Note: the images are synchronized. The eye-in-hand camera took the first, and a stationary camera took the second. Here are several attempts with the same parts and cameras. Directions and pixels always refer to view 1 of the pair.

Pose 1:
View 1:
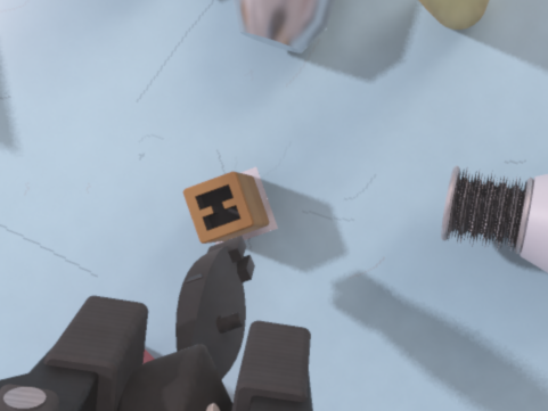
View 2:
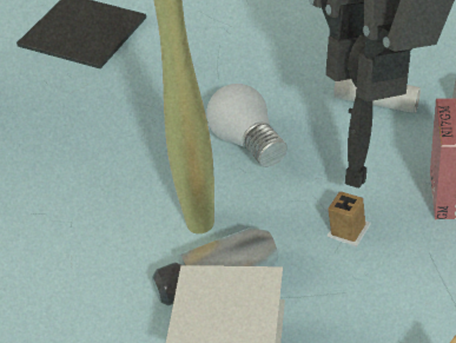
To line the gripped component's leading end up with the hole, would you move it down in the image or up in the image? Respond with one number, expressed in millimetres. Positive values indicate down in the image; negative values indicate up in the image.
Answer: -10.5
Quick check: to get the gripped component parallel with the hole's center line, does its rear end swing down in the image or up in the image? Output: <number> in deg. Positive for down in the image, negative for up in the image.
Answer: -18
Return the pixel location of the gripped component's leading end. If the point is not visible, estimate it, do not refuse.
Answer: (232, 255)
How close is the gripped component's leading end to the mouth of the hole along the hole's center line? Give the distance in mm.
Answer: 2.5 mm

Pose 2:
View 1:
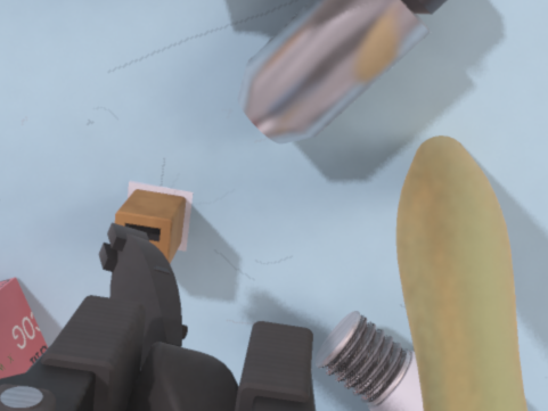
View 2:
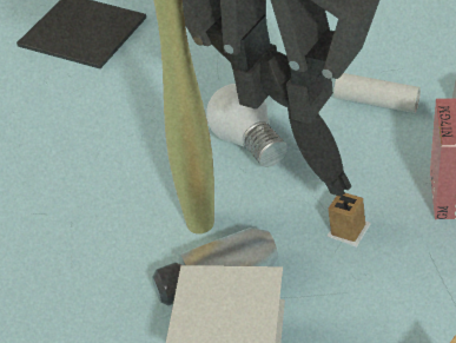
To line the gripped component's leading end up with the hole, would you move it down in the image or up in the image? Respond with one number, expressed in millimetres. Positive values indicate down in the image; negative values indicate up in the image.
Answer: 4.8
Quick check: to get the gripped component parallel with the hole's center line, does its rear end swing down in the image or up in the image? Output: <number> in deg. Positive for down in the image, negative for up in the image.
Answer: -4
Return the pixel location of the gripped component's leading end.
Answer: (122, 242)
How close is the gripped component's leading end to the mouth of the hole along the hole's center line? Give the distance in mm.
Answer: 13.4 mm

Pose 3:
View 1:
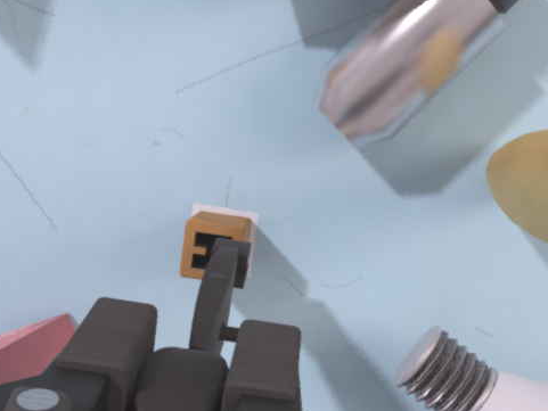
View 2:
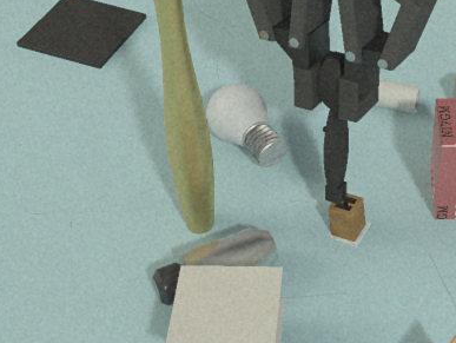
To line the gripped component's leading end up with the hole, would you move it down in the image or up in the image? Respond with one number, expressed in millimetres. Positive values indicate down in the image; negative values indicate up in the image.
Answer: -0.5
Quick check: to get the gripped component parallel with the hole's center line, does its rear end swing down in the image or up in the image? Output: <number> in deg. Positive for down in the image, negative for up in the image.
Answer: -12
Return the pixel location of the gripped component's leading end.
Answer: (232, 255)
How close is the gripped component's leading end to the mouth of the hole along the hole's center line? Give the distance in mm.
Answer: 1.5 mm
